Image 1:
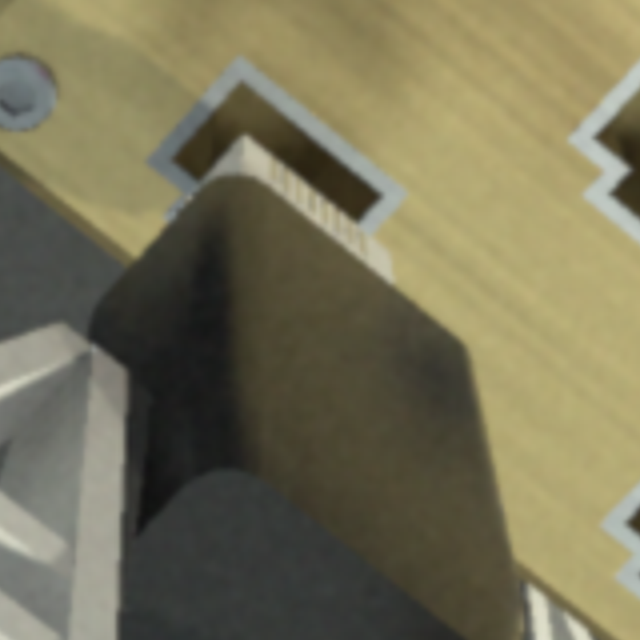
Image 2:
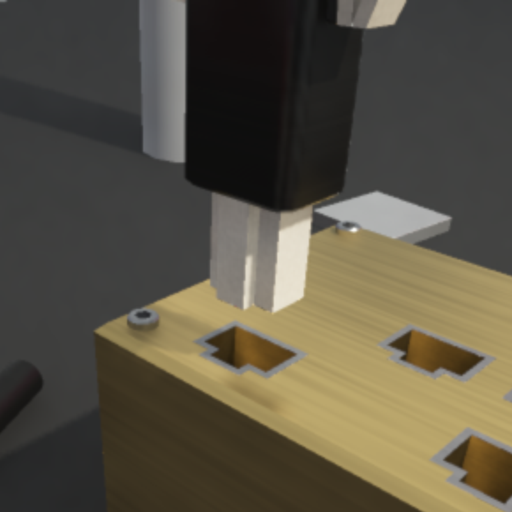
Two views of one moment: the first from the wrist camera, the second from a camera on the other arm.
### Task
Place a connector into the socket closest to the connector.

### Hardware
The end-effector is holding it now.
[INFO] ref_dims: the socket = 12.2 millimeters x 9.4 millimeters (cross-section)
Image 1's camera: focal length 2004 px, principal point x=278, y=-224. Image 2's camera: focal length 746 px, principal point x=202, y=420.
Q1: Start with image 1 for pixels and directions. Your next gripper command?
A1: It's lined up and straight, so slide it straight in.
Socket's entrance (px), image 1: x=277, y=177
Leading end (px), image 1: x=281, y=231
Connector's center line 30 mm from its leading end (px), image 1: x=282, y=496
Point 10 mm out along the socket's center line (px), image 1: x=277, y=240
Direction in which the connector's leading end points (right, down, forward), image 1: [0.00, -0.18, 0.98]
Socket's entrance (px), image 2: x=250, y=348
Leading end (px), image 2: x=255, y=293
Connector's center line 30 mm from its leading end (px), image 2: x=271, y=59
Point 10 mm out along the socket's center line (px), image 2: x=254, y=285
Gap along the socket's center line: 8.9 mm
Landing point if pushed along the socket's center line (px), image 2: x=252, y=347
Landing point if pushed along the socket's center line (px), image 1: x=281, y=176
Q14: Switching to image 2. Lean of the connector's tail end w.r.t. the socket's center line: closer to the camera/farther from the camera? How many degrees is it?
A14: 0°
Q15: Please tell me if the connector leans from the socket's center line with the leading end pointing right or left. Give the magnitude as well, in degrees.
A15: 0°
